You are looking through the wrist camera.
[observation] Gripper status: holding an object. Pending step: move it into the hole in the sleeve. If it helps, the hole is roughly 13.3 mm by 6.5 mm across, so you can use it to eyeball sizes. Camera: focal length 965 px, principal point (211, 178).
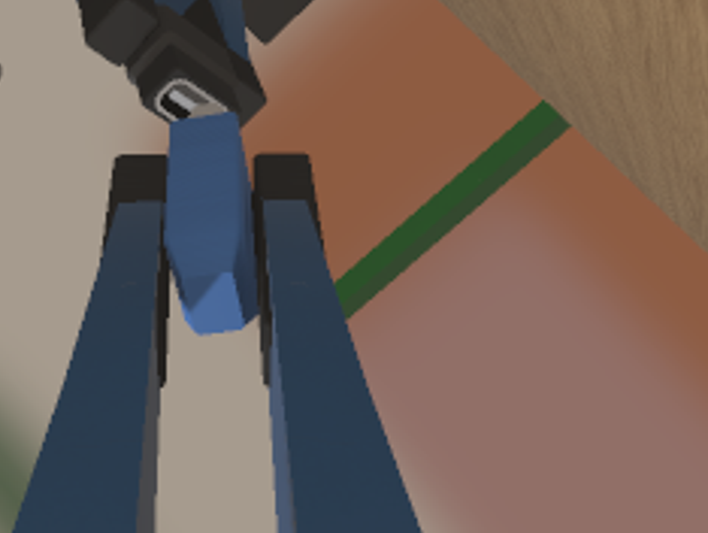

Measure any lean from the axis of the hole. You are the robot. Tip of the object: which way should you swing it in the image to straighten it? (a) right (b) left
b

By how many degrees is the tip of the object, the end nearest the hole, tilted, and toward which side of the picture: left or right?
9.2° to the right

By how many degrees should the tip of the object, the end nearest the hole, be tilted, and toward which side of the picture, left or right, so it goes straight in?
9.2° to the left

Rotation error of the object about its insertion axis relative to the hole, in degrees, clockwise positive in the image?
+36.6

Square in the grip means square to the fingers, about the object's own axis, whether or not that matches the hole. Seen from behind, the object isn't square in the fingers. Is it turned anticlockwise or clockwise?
anticlockwise

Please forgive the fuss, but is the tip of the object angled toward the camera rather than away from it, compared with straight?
No

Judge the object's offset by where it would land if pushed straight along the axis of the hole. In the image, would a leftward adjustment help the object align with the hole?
Yes

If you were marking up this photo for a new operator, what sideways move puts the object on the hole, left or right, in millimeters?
Left, 2.0 mm
